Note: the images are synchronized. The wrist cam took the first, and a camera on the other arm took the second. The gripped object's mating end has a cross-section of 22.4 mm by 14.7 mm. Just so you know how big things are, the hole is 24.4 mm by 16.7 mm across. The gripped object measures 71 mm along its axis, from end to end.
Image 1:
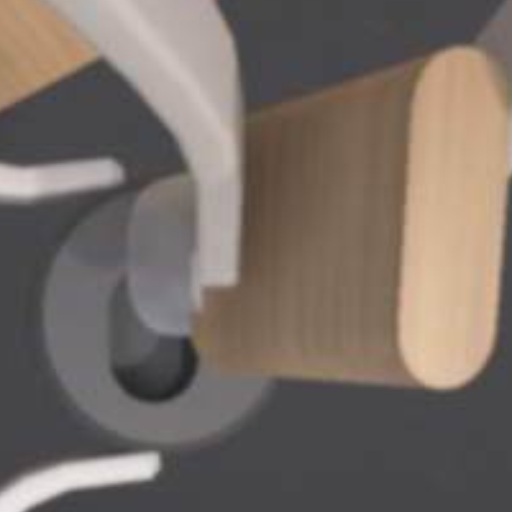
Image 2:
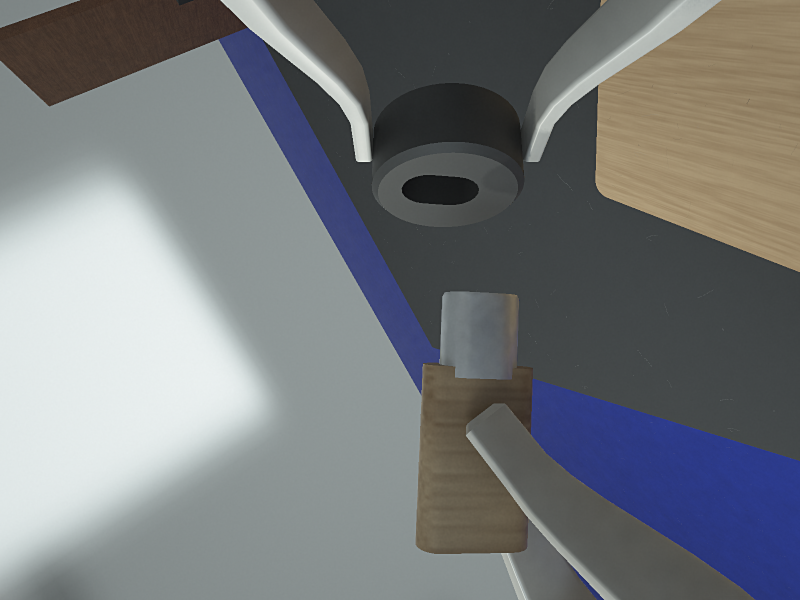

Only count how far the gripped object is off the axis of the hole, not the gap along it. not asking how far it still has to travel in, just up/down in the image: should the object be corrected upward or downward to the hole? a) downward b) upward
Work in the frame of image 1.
a
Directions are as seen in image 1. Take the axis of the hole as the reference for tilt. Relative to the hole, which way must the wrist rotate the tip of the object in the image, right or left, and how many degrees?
Right, 15.3 degrees
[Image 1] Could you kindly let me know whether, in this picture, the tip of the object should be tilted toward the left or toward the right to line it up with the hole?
The tip should be tilted toward the right.
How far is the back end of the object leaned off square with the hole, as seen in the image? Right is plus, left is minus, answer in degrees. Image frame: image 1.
15.3°
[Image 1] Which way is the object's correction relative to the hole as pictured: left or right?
Right
